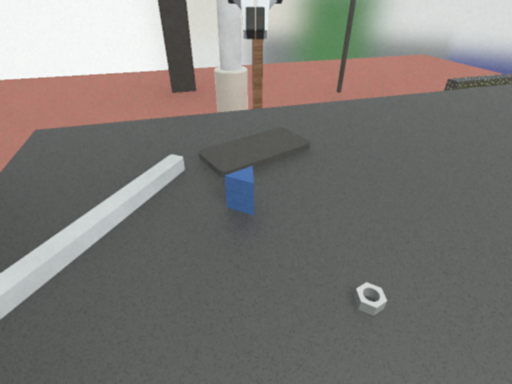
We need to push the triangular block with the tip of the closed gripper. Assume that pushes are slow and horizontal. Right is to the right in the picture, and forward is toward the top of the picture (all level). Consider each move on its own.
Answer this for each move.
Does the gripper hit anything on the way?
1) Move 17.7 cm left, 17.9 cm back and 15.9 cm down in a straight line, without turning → Yes
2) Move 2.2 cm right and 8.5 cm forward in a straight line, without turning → No
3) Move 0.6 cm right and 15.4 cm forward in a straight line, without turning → No
